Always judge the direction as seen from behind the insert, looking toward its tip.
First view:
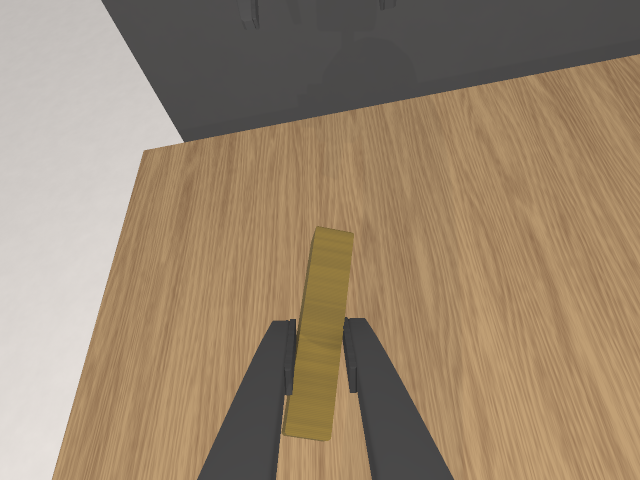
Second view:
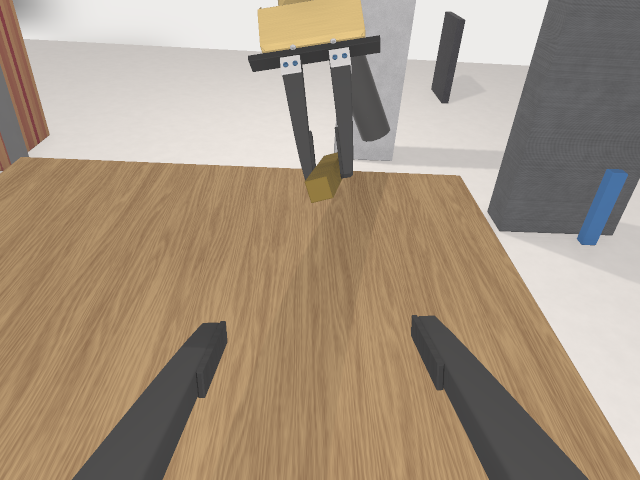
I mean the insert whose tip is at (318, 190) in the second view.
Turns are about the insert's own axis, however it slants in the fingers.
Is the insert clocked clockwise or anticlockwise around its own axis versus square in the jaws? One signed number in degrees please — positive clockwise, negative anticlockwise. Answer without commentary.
+9
